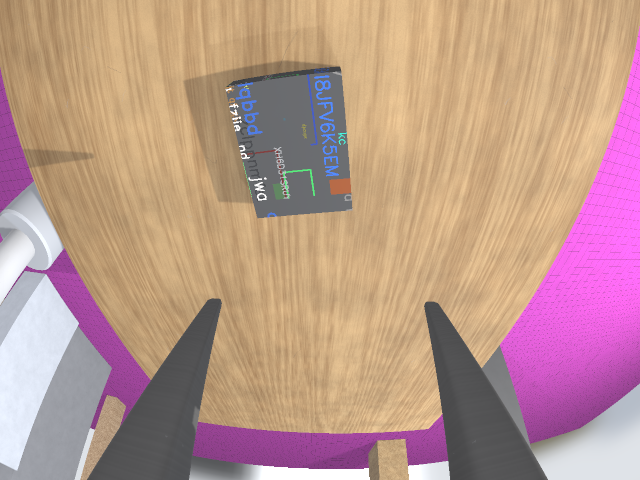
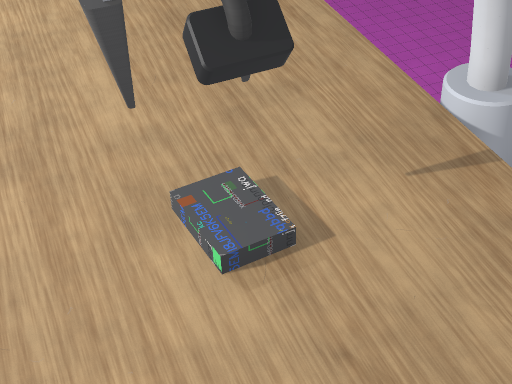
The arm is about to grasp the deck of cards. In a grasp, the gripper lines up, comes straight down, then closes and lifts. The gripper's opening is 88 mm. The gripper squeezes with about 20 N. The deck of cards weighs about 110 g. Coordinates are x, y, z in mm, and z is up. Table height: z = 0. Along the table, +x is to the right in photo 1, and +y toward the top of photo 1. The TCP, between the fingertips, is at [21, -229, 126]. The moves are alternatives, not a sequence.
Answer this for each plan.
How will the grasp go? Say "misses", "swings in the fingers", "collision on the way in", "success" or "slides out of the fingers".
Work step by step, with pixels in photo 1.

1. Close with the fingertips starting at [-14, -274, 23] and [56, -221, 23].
Open fingertips: [277, 236] and [377, 173]
Their height above the table: 23 mm
Way in: clear.
Between the pads: nothing. They close 3 mm short of it.
Answer: misses

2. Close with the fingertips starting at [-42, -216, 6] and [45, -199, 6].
Open fingertips: [235, 155] and [360, 133]
Their height above the table: 6 mm
Way in: clear.
The fingers overlap it by 13 mm from their tips.
Width at the pads: 70 mm
Once gripped, the pads press on it about 5° from head-on.
Weight: about 110 g
Center of mass: [294, 146], 0 mm horizontally from the middle of where it's gripped
The pads can hold that.
Answer: success

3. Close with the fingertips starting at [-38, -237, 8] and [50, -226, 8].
Open fingertips: [244, 182] and [364, 169]
Their height above the table: 8 mm
Way in: clear.
The fingers overlap it by 12 mm from their tips.
Width at the pads: 69 mm
Once gripped, the pads press on it head-on.
Weight: about 110 g
Center of mass: [294, 146], 24 mm horizontally from the middle of where it's gripped
The pads can hold that.
Answer: success

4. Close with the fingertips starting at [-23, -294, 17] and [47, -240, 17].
Open fingertips: [269, 250] and [361, 194]
Their height above the table: 17 mm
Way in: clear.
The fingers overlap it by 2 mm from their tips.
They meet a corner or a slope.
That's too steep for friction to hold.
Answer: slides out of the fingers

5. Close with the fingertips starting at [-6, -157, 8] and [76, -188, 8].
Open fingertips: [280, 71] and [408, 120]
Their height above the table: 8 mm
Way in: a finger hits the deck of cards at [275, 78].
Answer: collision on the way in
